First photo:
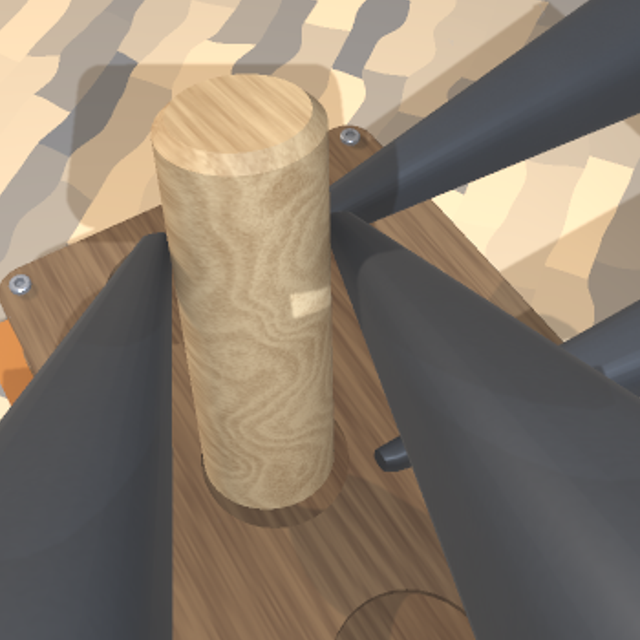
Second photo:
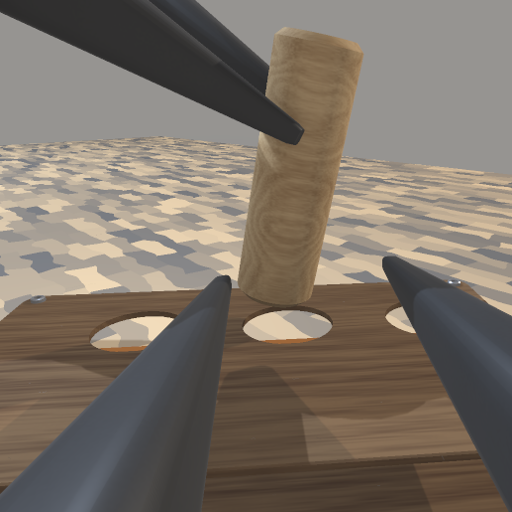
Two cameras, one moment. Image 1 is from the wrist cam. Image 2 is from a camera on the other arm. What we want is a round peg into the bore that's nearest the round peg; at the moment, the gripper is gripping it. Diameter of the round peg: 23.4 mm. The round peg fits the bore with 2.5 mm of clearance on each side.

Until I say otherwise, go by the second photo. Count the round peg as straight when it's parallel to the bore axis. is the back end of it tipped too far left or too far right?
right
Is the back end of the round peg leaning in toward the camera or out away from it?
toward
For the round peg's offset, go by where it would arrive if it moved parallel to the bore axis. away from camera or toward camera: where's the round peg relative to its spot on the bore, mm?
away from camera, 3 mm
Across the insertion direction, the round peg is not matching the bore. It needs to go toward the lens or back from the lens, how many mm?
Toward the lens, 3 mm.
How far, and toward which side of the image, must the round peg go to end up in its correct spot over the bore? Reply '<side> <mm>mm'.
right 4mm
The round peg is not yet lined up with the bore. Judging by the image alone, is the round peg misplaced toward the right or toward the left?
Toward the left
